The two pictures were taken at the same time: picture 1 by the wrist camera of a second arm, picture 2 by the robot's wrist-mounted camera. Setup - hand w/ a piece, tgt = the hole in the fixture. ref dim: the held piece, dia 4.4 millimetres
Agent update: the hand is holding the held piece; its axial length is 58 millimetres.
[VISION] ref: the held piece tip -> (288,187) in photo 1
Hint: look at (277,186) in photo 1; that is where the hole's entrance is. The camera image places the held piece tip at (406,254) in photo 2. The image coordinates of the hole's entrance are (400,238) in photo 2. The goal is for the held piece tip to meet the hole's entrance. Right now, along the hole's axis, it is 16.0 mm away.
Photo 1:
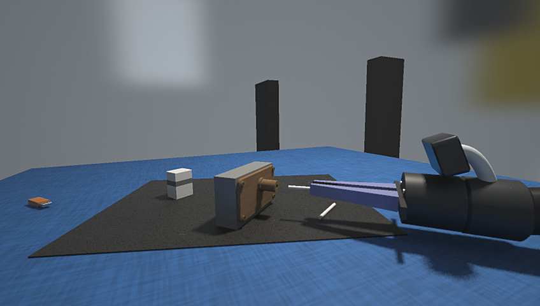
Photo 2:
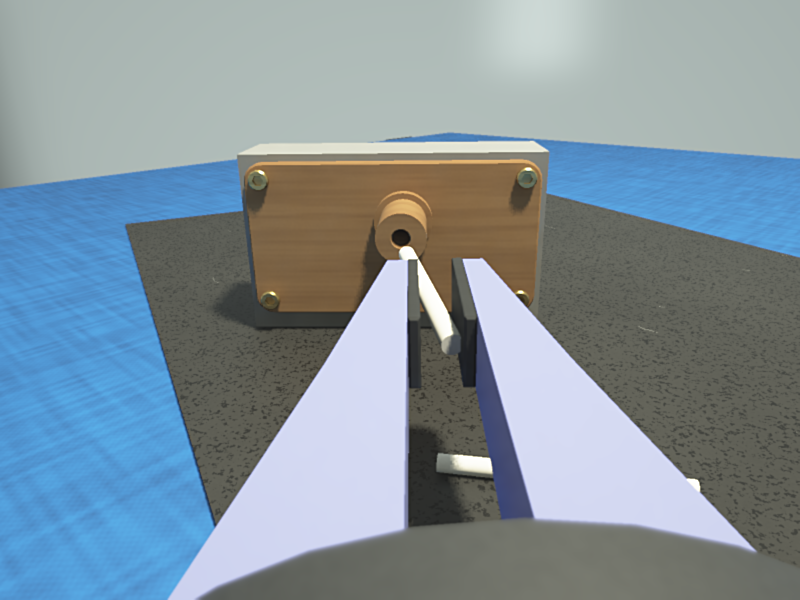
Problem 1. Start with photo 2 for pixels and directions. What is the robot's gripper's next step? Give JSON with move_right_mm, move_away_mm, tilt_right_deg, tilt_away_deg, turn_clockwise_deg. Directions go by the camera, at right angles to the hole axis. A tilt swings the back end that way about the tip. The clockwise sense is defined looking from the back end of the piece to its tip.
{"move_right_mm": -2.2, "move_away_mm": 0.2, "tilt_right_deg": -10, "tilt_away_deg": 1, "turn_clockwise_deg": 0}
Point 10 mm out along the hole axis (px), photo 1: (283,187)
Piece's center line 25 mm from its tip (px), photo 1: (307,188)
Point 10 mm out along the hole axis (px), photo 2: (399,248)
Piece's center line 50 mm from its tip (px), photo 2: (443,327)
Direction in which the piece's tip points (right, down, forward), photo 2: [-0.15, -0.36, 0.92]
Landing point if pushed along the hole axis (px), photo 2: (407,239)
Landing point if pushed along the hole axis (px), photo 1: (277,185)
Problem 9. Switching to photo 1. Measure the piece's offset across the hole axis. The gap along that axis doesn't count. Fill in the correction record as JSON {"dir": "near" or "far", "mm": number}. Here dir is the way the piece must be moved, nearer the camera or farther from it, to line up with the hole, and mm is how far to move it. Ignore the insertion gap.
{"dir": "near", "mm": 2.1}
